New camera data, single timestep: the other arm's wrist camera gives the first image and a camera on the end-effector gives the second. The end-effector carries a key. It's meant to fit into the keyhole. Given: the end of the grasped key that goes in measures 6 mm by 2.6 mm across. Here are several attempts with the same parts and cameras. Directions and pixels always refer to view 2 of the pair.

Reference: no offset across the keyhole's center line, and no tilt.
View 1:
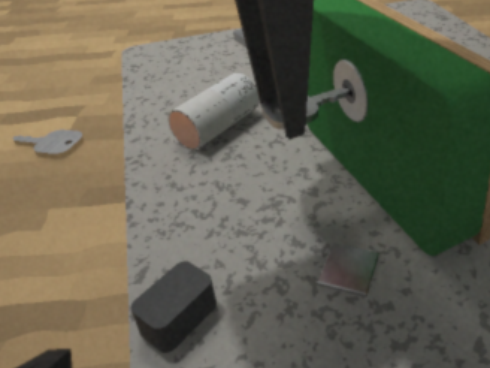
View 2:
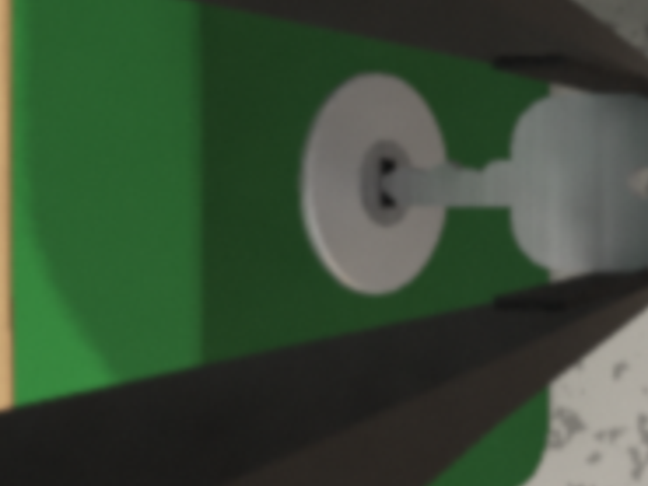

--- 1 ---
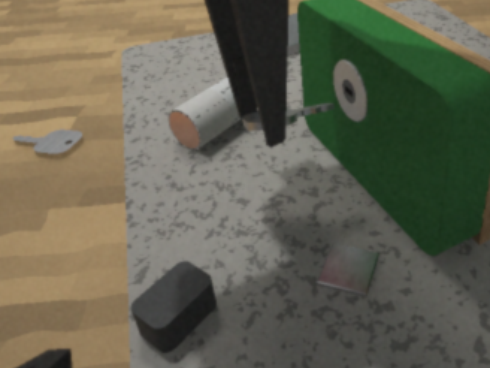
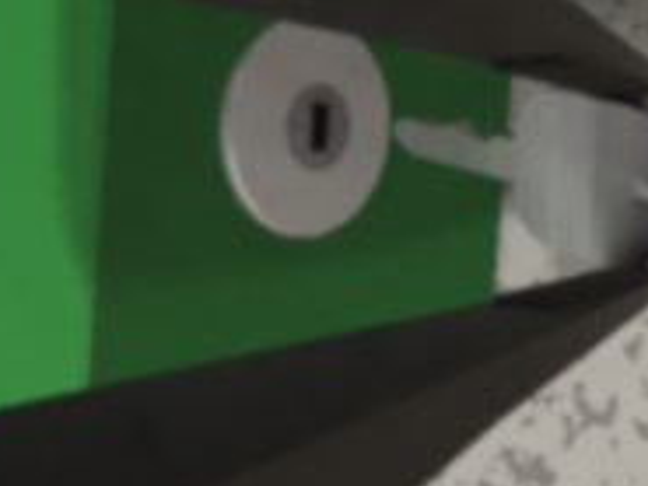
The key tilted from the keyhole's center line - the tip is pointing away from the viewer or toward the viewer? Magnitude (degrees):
away, 2°

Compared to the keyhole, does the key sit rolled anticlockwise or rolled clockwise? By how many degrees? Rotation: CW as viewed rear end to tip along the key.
anticlockwise, 20°

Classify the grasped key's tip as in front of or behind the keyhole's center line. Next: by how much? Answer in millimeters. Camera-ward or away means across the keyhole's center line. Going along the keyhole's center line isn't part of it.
behind, 4.4 mm

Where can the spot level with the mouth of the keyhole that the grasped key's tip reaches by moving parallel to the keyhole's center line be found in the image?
(342, 121)

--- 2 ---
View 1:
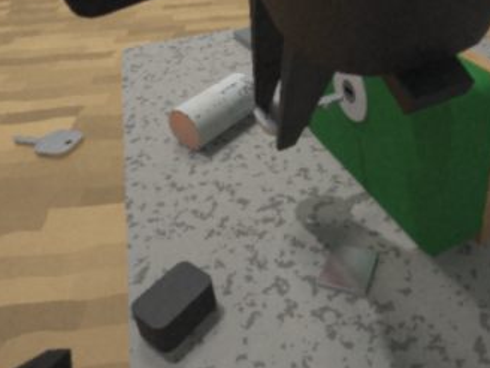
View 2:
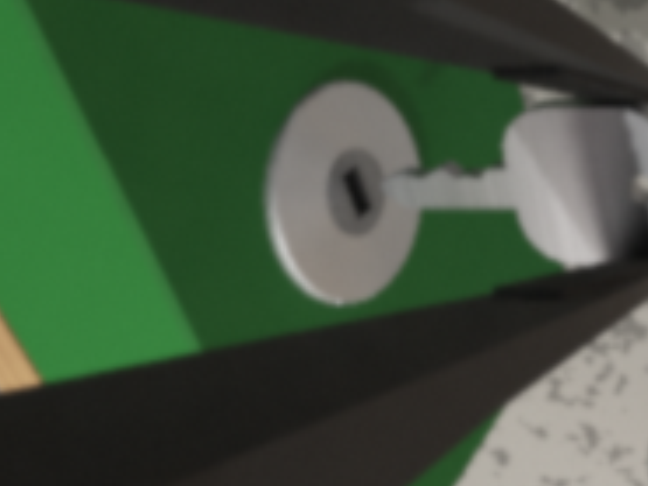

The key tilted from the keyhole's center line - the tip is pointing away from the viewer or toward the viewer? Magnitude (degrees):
0°

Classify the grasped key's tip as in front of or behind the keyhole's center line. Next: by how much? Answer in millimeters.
behind, 1.7 mm

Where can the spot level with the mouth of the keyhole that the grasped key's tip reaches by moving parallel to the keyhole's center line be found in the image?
(365, 184)

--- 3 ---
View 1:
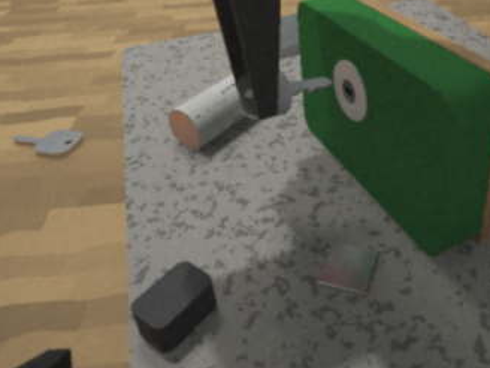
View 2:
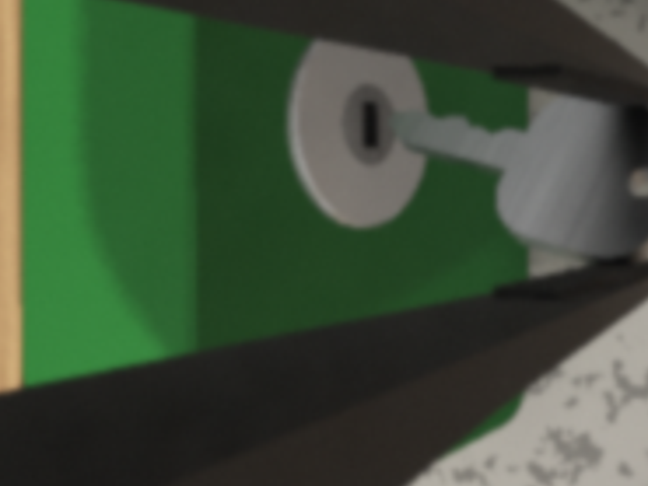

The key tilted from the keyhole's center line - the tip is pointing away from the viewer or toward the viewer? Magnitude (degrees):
away, 1°

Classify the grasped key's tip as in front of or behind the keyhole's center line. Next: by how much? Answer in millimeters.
in front, 7.1 mm

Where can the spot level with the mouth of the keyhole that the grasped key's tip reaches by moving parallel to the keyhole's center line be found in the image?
(336, 123)

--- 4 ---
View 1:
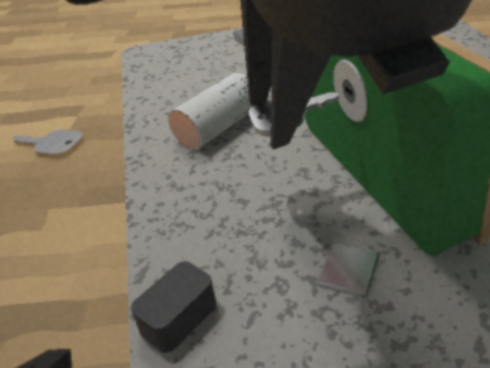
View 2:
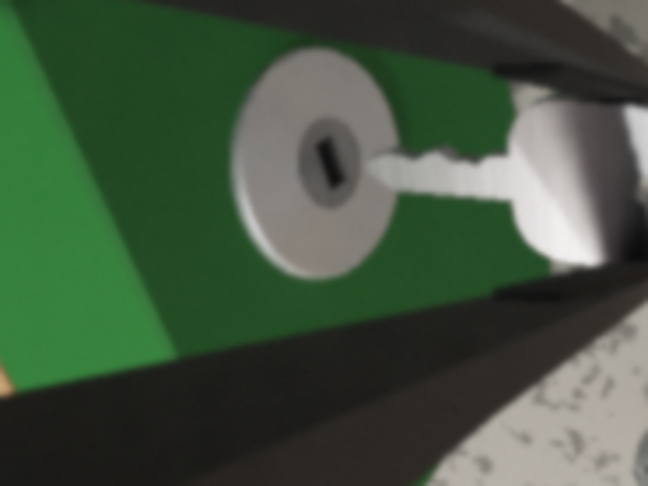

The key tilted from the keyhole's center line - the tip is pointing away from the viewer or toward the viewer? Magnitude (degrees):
toward, 8°

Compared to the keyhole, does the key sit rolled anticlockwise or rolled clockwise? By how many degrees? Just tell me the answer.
clockwise, 2°

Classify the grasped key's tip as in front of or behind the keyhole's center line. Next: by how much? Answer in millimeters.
behind, 1.2 mm

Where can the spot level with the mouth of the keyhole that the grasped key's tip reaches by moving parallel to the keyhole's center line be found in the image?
(337, 163)

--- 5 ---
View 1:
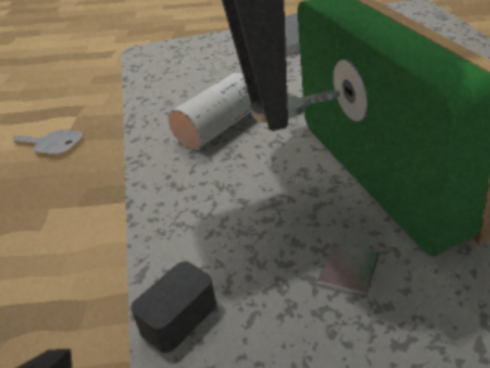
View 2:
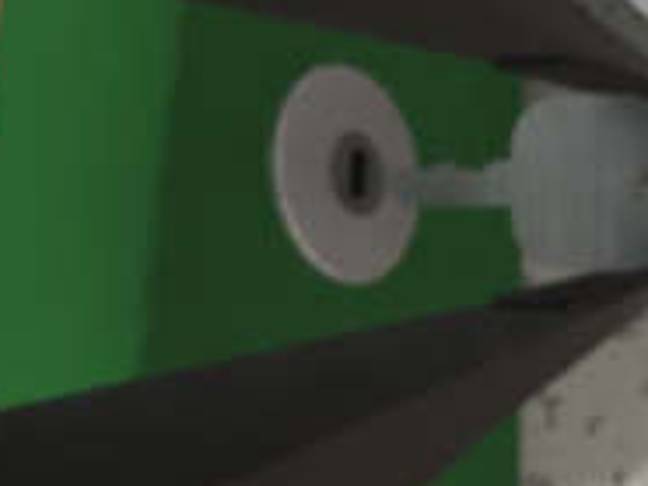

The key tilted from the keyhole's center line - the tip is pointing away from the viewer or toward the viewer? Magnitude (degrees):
away, 2°

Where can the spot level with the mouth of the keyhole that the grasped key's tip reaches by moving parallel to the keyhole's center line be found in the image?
(359, 186)
